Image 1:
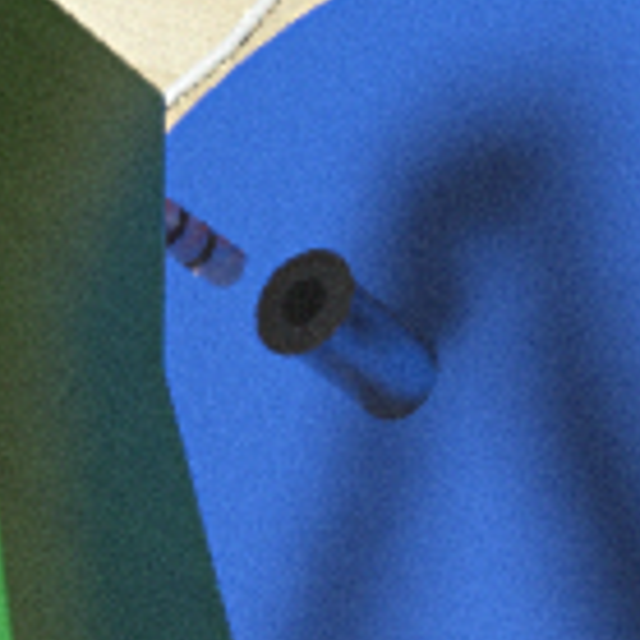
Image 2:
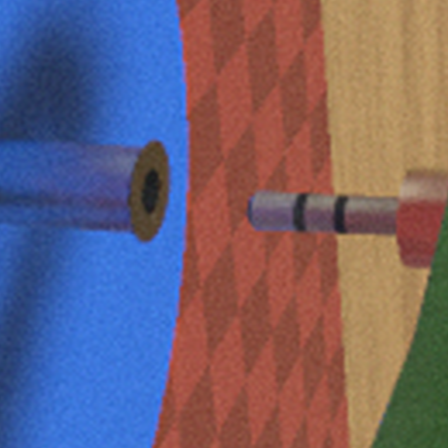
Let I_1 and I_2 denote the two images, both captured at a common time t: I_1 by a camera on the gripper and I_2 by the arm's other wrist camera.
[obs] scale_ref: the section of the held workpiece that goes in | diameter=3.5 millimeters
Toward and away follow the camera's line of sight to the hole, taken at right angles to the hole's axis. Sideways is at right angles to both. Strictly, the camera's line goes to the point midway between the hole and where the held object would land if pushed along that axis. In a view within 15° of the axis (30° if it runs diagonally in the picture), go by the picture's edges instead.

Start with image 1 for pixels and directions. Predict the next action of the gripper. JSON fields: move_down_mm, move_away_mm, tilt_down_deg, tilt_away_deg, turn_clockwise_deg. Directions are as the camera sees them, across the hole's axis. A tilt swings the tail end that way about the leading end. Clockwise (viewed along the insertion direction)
{"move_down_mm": -1.5, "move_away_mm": 0.8, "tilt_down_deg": -3, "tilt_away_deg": -2, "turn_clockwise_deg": 0}
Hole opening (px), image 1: (304, 302)
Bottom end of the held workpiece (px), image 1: (232, 270)
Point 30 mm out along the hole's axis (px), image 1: (76, 120)
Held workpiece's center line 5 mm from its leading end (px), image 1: (191, 242)
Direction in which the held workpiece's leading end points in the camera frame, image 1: [0.55, 0.51, 0.67]
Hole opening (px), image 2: (150, 191)
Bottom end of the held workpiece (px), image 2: (252, 210)
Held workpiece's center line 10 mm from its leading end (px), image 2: (365, 215)
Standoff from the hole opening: 9 mm
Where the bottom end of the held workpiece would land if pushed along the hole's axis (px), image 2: (143, 202)
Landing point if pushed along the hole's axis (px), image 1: (297, 322)
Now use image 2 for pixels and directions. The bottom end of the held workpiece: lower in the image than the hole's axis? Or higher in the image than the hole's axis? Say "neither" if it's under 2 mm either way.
neither
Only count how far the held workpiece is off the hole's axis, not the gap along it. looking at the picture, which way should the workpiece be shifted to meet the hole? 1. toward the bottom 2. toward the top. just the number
2
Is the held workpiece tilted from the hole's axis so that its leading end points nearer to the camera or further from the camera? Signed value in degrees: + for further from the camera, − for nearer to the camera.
3
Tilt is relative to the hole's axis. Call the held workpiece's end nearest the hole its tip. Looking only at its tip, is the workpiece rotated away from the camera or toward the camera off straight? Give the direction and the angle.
Away from the camera, 3°
